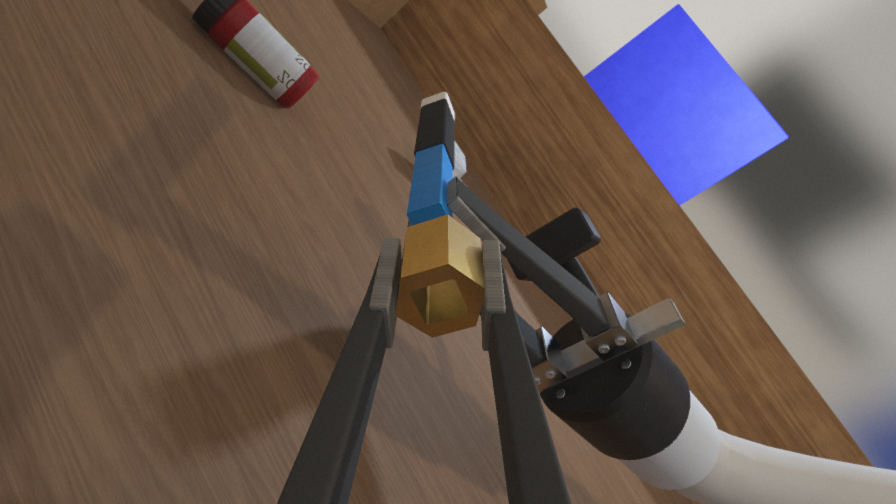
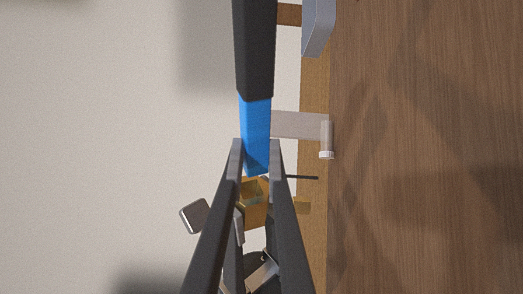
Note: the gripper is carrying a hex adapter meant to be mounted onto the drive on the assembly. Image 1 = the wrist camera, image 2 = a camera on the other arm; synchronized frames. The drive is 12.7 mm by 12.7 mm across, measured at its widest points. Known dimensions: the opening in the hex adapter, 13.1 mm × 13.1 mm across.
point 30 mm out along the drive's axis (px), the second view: [255, 200]
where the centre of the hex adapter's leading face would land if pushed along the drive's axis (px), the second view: [249, 171]
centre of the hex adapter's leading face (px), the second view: [250, 189]
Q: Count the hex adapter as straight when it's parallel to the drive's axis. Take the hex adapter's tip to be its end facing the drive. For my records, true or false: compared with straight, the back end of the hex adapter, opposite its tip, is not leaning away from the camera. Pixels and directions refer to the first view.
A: True
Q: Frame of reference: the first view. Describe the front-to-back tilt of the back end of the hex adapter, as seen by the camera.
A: Leaning toward the camera
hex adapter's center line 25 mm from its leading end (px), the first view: [439, 300]
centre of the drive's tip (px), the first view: [429, 222]
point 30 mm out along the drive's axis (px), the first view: [425, 278]
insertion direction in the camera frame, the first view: [0.01, -0.60, 0.80]
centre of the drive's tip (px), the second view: [254, 167]
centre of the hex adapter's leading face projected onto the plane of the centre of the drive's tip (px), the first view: [441, 223]
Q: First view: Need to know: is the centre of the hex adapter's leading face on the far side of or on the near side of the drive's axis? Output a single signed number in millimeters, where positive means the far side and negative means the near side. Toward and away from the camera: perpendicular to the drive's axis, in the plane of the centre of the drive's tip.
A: 0.2
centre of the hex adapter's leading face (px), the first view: [440, 249]
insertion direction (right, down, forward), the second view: [0.01, -0.76, -0.65]
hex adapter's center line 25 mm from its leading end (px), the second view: [249, 213]
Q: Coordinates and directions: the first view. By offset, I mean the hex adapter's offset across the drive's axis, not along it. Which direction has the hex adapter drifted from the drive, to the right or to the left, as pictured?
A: It has drifted to the right.
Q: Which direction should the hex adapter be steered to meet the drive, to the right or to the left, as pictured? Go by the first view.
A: It should be steered to the left.
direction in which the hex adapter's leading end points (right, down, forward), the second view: [0.05, -0.75, -0.66]
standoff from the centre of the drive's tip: 15.3 mm
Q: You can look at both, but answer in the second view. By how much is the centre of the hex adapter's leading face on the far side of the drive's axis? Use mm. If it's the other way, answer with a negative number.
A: -2.7
